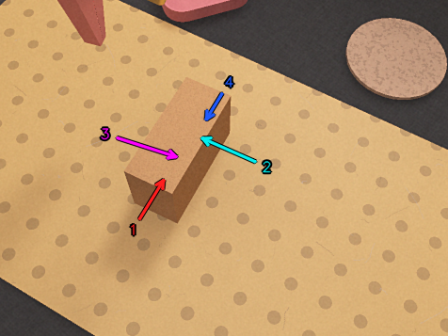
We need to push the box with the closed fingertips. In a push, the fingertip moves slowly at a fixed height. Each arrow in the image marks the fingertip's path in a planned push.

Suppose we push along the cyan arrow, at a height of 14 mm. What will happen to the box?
It slides, and turns counterclockwise by about 20° (seen from above).

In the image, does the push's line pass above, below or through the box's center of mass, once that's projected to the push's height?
Above it

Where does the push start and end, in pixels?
From [255, 161] to [202, 138]
